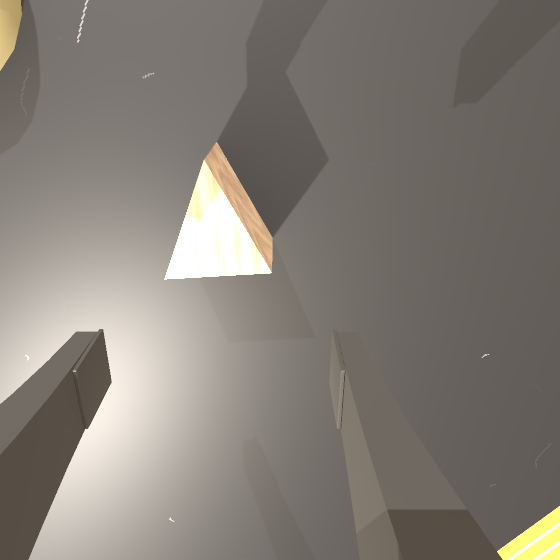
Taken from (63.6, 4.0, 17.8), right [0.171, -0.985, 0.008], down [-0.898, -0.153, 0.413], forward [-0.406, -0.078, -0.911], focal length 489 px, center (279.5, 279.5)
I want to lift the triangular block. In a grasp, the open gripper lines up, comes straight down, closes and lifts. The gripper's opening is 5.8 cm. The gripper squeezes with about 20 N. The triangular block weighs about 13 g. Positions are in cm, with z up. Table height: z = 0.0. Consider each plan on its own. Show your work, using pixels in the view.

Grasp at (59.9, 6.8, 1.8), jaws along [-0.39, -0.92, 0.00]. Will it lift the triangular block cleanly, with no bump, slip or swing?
Open fingertips: (85, 114) and (245, 211)
Their height above the table: 1.8 cm
Way in: a finger hits the triangular block at (245, 227).
Answer: No.

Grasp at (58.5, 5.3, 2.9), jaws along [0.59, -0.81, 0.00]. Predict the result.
Open fingertips: (129, 259) and (288, 181)
Their height above the table: 2.9 cm
Way in: clear.
The fingers overlap it by 0.5 cm from their tips.
Width at the pads: 2.6 cm
Once gripped, the pads press on it about 25° from head-on.
Weight: about 13 g
Center of mass: (219, 223), 0.5 cm horizontally from the middle of where it's gripped
The pads can hold that.
Answer: It's held firmly, and lifts cleanly.

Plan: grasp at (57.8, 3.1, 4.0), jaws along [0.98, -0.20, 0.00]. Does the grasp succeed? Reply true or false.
Open fingertips: (239, 342) and (307, 180)
Their height above the table: 4.0 cm
Way in: clear.
Between the pads: nothing. They close 0.6 cm short of it.
Answer: false

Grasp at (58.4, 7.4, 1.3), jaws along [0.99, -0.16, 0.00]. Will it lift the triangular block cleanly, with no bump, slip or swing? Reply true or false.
Open fingertips: (135, 274) and (172, 118)
Their height above the table: 1.3 cm
Way in: clear.
Between the pads: nothing. They close 0.4 cm to the side of it.
Answer: false

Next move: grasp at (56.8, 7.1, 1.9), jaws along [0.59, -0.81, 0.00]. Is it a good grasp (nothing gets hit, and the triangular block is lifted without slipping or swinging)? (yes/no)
Open fingertips: (86, 286) and (228, 217)
Their height above the table: 1.9 cm
Way in: a finger hits the triangular block at (238, 251).
Answer: no
